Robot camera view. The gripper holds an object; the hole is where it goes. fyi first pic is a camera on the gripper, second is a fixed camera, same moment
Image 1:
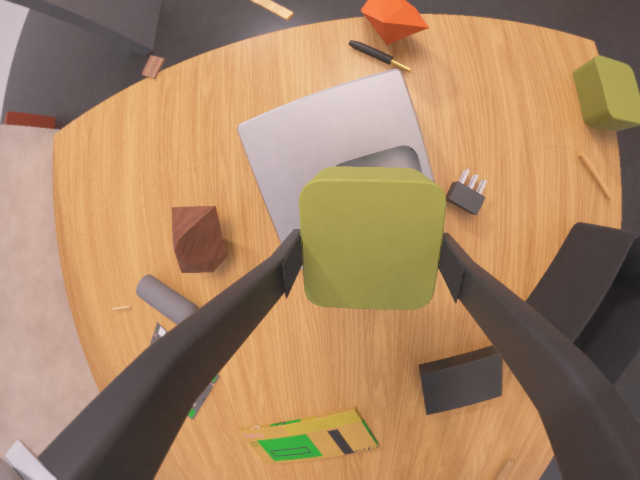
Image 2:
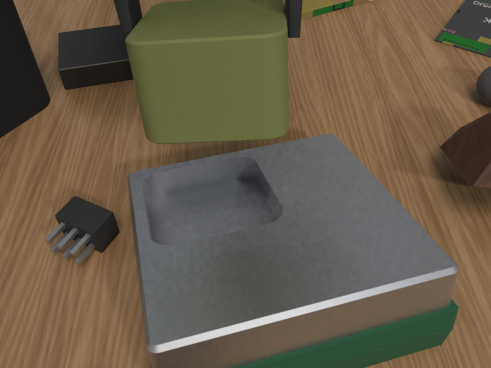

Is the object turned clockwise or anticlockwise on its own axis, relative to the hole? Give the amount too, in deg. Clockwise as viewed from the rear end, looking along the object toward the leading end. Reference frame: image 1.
17° clockwise
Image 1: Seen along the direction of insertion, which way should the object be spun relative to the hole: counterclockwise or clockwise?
It should be spun counterclockwise.
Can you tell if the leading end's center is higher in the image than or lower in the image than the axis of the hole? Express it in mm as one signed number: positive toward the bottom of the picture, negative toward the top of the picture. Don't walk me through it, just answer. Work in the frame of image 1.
4
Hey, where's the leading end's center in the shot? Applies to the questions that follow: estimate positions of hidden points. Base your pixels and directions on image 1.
(369, 220)
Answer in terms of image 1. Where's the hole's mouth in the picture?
(383, 197)
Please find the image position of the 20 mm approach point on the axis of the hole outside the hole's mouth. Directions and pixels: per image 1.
(385, 204)
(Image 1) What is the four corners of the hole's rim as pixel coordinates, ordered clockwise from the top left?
(326, 167), (414, 141), (435, 226), (353, 248)
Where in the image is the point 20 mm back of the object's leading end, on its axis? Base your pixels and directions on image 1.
(370, 233)
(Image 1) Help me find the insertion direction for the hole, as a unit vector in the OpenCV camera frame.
[0.14, -0.37, 0.92]
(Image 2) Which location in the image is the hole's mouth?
(208, 195)
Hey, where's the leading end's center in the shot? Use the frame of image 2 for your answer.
(221, 110)
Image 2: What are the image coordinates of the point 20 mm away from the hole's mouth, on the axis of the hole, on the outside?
(203, 160)
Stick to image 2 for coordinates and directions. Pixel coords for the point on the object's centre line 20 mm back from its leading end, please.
(216, 66)
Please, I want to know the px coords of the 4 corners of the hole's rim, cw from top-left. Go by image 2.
(140, 176), (251, 153), (289, 219), (152, 250)
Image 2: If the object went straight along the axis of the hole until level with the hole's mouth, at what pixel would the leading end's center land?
(229, 191)
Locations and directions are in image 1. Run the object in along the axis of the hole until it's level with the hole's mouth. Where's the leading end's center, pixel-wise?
(368, 201)
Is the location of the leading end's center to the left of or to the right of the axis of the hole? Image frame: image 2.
right
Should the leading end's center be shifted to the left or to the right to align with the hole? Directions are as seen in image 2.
left
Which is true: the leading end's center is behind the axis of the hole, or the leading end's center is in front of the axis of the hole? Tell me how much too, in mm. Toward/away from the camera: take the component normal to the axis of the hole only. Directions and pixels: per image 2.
2 mm behind
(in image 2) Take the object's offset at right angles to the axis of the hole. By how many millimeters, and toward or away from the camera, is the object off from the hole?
2 mm away from the camera.
